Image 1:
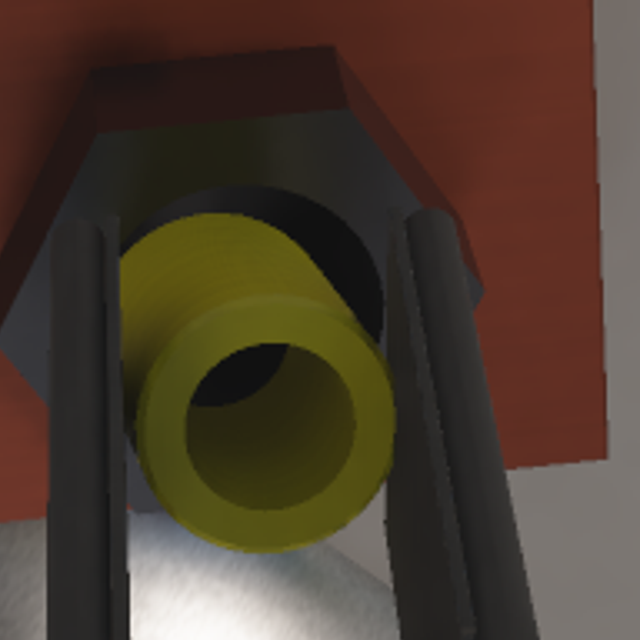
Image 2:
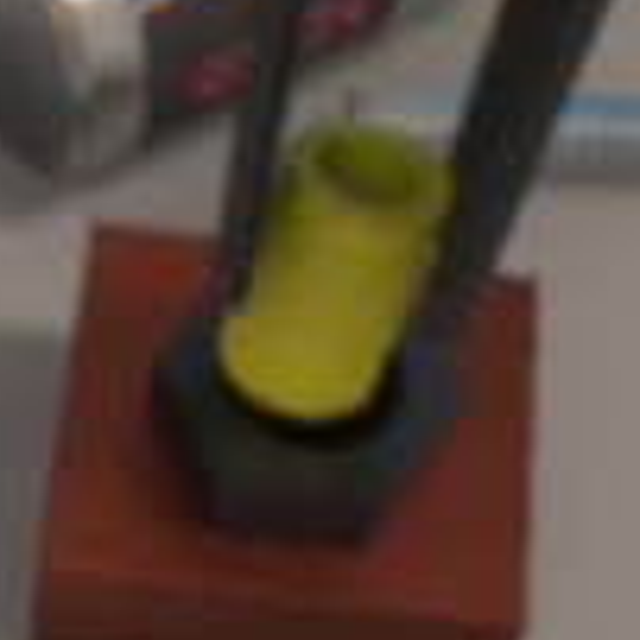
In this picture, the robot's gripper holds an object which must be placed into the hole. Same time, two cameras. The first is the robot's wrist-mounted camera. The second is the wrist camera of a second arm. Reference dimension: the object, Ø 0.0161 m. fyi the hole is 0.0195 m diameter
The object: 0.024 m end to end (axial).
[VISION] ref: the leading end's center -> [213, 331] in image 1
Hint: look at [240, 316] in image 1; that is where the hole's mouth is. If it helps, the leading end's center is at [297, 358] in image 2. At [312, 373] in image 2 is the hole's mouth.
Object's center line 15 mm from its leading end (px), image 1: [248, 389]
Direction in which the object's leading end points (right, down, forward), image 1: [-0.15, -0.19, 0.97]
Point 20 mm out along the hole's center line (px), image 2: [353, 249]
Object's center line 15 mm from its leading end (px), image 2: [342, 244]
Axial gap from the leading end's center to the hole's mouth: 2.0 mm
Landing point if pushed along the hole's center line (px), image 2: [293, 369]
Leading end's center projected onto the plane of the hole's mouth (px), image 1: [211, 317]
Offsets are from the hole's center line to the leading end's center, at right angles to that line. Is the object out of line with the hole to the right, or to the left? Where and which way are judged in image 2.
left
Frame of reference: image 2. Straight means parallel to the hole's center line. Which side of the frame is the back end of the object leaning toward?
Right
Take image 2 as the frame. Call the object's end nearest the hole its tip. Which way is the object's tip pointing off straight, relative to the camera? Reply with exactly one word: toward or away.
toward
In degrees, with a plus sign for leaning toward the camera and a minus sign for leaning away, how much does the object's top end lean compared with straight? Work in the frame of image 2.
-13°
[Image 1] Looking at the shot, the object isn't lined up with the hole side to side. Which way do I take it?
Right
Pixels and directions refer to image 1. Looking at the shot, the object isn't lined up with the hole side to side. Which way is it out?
Left
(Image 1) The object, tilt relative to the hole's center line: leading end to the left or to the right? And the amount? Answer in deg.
6° left
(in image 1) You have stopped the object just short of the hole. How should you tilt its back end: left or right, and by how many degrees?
Left, 6°
